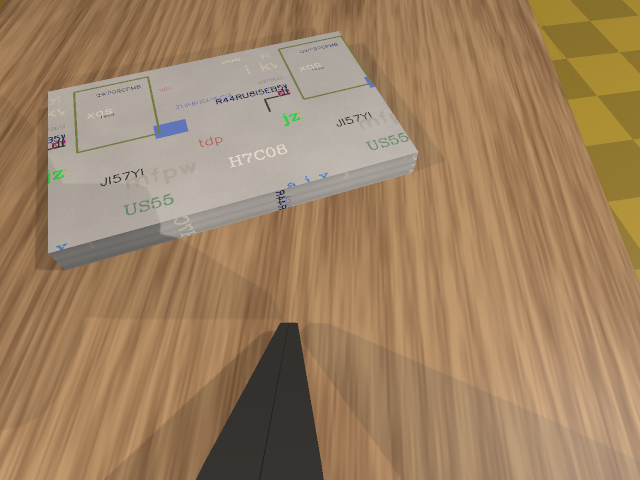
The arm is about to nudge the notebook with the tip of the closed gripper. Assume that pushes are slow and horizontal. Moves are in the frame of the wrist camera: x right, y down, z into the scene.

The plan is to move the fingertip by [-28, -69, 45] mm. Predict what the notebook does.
It slides along with almost no turn.

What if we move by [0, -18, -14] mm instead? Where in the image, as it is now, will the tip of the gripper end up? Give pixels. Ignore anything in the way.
[284, 272]
